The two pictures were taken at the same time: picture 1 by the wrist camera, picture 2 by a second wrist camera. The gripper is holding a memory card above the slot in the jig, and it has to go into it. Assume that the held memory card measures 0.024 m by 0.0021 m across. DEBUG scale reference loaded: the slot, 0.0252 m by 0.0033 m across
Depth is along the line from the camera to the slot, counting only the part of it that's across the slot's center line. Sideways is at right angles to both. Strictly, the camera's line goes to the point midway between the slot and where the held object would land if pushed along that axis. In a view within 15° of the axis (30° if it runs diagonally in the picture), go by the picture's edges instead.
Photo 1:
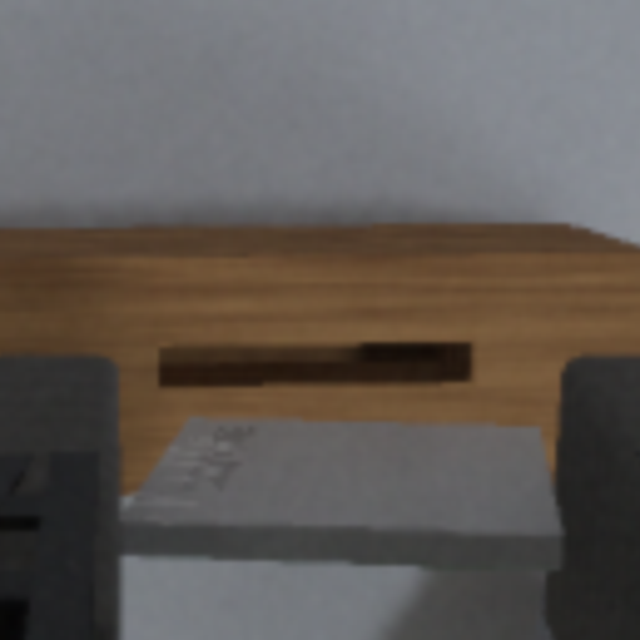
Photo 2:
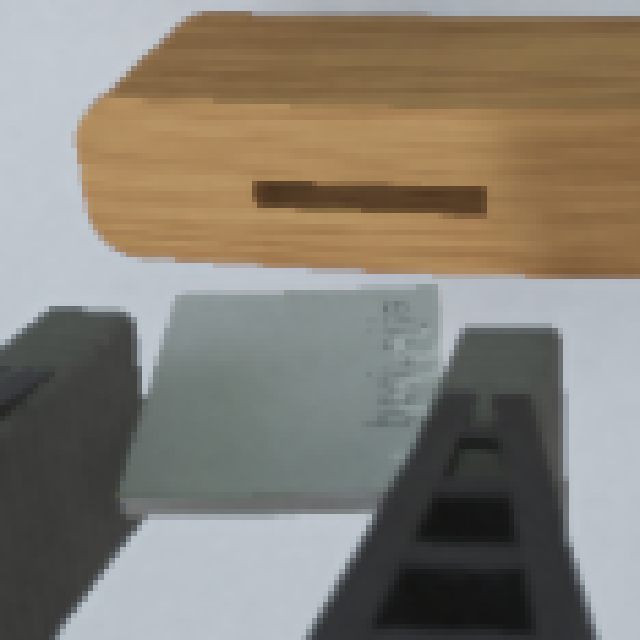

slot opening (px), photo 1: (315, 364)
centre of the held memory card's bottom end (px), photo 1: (362, 436)
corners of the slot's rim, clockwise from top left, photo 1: (159, 346), (471, 342), (470, 383), (160, 387)
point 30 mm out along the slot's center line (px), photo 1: (376, 431)
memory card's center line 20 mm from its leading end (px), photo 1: (347, 498)
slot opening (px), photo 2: (367, 198)
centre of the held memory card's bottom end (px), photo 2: (307, 299)
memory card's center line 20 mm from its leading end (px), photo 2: (292, 418)
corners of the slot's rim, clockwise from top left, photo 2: (252, 179), (485, 187), (487, 216), (255, 208)
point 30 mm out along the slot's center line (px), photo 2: (292, 341)
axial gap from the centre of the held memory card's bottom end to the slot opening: 24.6 mm
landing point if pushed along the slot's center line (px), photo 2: (367, 187)
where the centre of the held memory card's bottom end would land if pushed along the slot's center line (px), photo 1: (314, 381)

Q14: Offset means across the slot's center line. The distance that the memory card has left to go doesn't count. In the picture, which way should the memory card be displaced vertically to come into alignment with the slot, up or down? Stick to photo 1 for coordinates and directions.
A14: Up

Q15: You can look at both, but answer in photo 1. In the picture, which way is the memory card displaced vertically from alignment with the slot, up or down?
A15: Down

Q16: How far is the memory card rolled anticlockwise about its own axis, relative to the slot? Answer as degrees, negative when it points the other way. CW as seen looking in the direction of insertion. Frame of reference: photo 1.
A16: 0
